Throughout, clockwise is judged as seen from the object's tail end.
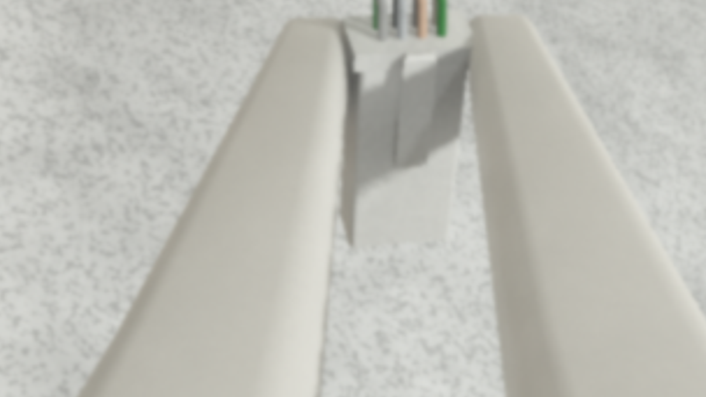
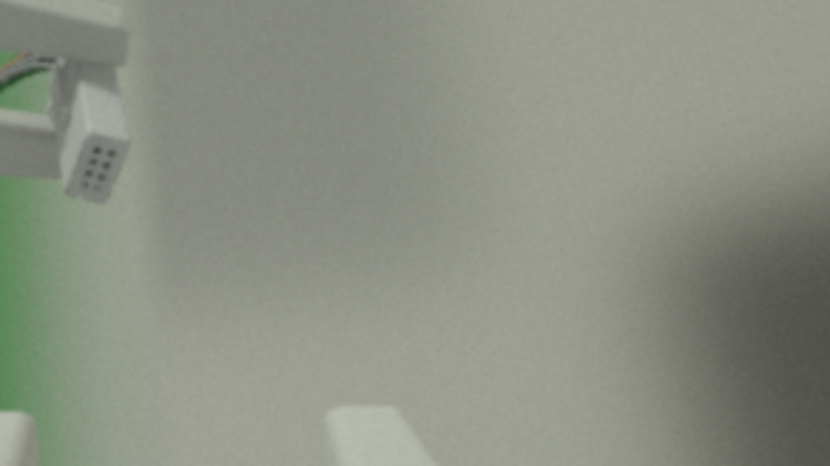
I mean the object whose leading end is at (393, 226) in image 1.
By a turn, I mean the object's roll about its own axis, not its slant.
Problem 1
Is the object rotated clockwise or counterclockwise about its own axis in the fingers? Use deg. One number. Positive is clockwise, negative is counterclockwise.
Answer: -13
